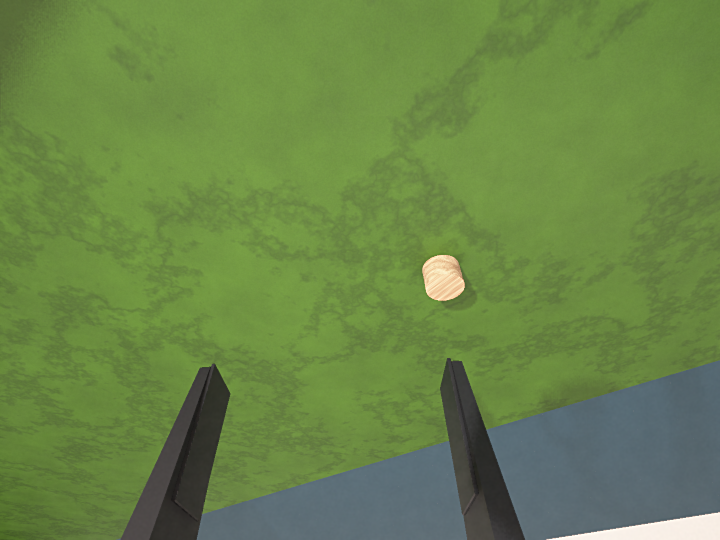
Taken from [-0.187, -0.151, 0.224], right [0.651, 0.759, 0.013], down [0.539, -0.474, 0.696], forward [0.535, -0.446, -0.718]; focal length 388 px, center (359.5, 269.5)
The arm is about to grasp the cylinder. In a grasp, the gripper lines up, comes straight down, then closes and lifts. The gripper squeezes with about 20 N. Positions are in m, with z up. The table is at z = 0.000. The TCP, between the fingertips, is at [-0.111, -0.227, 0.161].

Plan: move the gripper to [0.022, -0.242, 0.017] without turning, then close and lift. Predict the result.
It's held firmly, and lifts cleanly.

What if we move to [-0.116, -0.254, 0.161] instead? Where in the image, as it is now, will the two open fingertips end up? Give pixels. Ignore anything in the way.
[160, 401] and [364, 396]

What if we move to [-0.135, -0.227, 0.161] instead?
[148, 344] and [395, 338]

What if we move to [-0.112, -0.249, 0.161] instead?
[180, 401] and [383, 396]

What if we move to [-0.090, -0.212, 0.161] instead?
[304, 388] and [516, 383]
